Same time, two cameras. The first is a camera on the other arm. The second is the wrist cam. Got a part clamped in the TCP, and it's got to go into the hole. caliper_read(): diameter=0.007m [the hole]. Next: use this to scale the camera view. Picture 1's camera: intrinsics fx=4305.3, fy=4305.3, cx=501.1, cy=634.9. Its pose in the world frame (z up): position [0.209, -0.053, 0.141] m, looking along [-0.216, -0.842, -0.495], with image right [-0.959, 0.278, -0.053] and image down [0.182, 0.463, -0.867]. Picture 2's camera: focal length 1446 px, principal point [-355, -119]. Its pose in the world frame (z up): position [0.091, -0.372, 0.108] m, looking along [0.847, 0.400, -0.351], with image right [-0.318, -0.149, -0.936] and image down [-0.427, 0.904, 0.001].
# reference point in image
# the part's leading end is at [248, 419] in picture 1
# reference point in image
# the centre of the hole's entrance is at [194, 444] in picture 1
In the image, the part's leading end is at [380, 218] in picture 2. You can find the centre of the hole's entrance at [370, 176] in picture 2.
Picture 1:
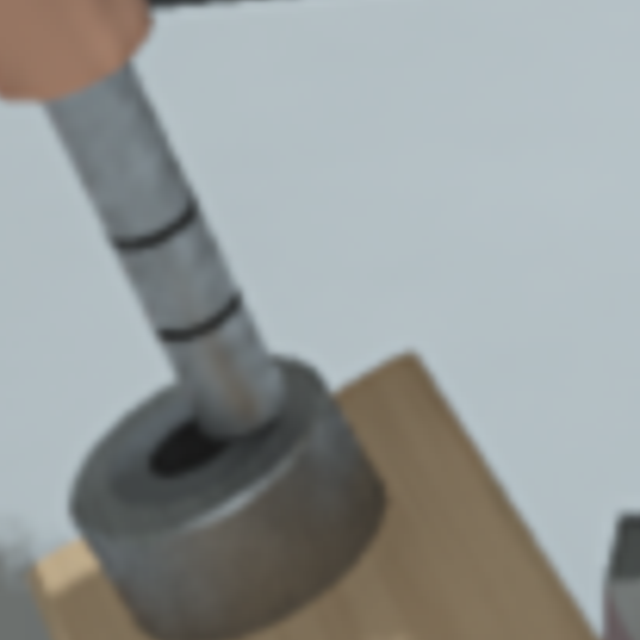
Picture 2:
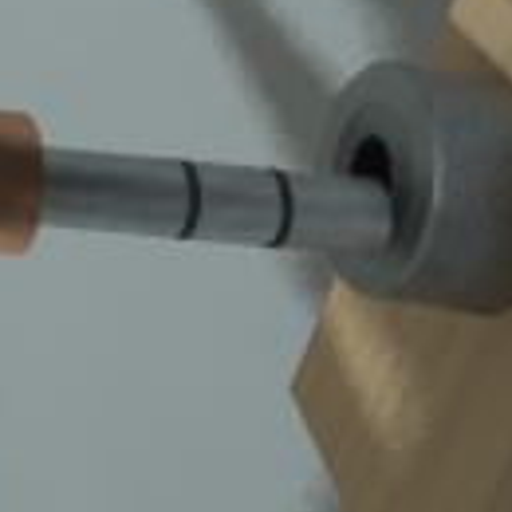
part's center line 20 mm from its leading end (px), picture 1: [132, 178]
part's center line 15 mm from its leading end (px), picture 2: [201, 201]
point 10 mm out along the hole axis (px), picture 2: [252, 156]
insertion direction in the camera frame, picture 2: [0.99, 0.16, 0.00]
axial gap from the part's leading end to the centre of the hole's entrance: 0.0003 m
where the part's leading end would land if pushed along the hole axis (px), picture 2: [384, 219]
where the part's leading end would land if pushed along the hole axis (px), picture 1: [250, 422]
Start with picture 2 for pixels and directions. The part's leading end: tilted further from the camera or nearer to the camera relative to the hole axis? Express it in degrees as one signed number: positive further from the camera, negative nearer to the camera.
+3
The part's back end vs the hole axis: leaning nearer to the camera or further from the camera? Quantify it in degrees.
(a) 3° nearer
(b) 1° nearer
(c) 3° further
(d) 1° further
a
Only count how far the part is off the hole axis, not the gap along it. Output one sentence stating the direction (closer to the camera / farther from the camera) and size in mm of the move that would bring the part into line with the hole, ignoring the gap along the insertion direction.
Move it 2.8 mm farther from the camera.
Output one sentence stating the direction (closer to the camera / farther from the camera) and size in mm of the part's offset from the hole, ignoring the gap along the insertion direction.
The part is 2.8 mm closer to the camera.
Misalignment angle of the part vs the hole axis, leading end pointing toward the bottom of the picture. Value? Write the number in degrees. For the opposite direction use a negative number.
-4
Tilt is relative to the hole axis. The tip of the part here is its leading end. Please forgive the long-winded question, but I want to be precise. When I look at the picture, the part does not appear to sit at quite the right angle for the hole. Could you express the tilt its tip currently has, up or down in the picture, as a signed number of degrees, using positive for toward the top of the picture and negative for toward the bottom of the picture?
+4°
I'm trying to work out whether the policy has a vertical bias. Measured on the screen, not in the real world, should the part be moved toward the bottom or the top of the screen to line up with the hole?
Top
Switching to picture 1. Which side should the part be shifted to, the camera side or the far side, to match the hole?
The far side, 1.5 mm.
